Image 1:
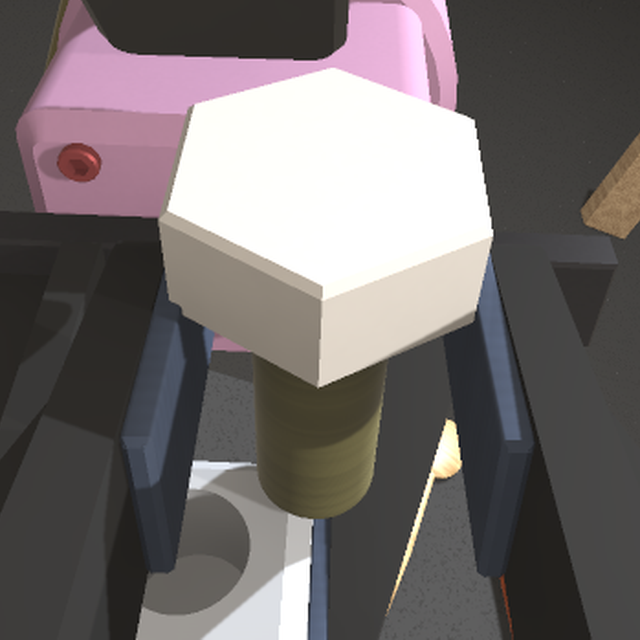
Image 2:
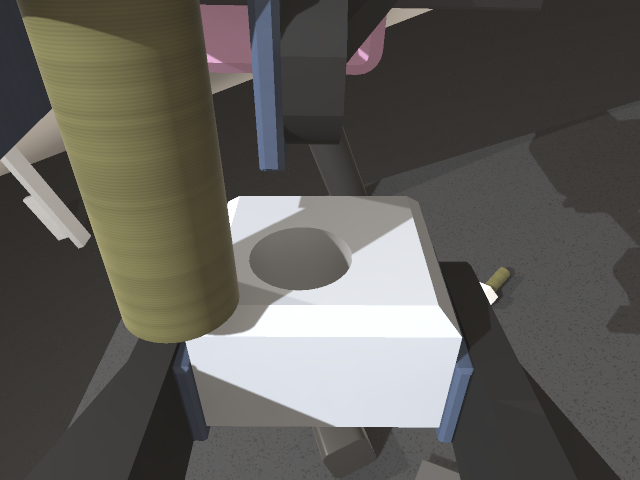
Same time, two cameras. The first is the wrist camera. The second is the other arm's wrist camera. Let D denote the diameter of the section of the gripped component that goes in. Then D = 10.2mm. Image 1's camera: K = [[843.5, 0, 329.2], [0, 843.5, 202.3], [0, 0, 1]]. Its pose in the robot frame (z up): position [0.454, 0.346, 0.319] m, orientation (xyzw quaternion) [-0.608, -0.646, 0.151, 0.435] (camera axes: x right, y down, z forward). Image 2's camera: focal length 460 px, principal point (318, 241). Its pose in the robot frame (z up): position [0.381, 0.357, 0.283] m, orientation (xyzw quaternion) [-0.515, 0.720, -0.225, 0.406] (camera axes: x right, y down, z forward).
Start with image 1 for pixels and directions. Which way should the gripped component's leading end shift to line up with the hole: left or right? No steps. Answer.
left
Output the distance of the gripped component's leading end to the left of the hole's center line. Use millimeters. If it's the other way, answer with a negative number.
-11.3
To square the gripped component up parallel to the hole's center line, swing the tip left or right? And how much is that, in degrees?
0°
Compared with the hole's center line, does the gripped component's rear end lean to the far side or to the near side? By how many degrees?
near side, 2°
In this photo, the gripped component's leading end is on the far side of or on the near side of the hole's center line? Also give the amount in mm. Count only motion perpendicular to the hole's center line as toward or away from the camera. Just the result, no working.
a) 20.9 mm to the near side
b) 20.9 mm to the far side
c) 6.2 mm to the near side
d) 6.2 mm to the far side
d
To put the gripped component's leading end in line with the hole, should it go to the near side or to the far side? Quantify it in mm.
near side, 6.2 mm
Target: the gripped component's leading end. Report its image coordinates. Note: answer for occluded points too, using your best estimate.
(315, 466)
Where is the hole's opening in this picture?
(183, 548)
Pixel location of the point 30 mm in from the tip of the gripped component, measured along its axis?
(326, 215)
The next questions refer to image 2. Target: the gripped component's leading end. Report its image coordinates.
(183, 305)
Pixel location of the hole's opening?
(300, 256)
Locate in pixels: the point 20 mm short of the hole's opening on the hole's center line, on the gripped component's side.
(294, 54)
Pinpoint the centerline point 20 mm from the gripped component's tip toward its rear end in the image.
(130, 76)
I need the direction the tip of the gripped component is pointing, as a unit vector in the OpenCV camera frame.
[0.01, 0.83, 0.55]
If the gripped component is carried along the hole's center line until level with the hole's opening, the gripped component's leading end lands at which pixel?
(183, 307)
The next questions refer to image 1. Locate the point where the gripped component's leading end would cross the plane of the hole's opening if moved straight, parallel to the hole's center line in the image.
(315, 469)
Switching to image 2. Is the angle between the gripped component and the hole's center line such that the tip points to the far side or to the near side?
near side
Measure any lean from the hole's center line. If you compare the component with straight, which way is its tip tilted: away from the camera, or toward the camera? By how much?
Toward the camera, 2 degrees
